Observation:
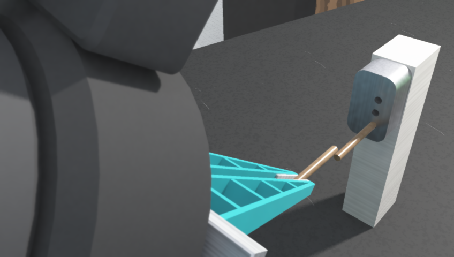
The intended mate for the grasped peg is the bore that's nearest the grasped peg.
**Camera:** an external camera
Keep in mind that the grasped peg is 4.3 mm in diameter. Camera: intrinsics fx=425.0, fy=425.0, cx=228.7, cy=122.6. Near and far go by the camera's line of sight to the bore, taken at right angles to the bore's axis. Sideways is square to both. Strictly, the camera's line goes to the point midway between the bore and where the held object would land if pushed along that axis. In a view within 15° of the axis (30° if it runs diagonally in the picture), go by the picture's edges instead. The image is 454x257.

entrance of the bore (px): (375, 112)
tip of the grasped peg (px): (334, 149)
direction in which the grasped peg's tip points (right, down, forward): [0.69, -0.43, 0.58]
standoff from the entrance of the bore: 43 mm
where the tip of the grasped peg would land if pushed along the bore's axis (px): (372, 115)
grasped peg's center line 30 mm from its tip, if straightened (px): (302, 177)
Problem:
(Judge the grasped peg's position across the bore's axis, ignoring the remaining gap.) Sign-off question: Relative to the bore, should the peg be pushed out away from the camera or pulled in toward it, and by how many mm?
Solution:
In toward the camera, 3 mm
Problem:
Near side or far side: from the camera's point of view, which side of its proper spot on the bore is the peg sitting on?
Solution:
Far side
